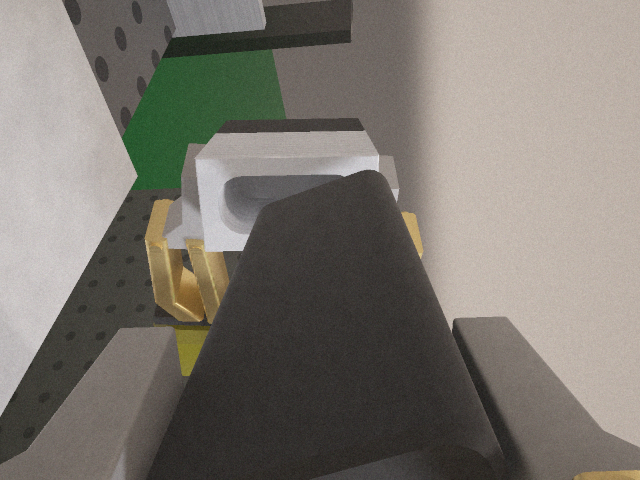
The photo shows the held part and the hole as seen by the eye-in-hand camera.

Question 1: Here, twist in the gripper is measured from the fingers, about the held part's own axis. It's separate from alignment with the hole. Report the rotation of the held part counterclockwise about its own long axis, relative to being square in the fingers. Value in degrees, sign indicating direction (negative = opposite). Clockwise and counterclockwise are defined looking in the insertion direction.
19
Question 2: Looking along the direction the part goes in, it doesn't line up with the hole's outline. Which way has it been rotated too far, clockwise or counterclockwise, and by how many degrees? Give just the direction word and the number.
counterclockwise 20
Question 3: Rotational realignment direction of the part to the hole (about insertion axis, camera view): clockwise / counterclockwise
clockwise
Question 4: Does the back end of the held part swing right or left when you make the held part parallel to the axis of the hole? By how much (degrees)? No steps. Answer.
Right, 2°
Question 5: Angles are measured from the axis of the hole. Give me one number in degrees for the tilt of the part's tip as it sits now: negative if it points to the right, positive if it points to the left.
-2°
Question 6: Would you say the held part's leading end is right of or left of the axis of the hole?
Right
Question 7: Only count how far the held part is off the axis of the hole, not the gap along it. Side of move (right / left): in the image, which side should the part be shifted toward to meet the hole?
Left
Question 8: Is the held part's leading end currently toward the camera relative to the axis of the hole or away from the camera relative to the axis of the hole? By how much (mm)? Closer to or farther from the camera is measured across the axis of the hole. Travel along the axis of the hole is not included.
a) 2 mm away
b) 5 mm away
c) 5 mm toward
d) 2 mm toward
d
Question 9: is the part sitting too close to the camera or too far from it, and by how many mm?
too close to the camera, 2 mm
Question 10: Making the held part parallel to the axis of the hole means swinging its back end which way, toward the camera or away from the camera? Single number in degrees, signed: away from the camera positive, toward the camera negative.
2
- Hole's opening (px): [288, 205]
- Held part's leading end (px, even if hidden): [324, 210]
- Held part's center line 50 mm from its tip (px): [321, 284]
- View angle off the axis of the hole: 19°
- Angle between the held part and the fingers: 3°
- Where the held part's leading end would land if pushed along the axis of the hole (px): [322, 198]
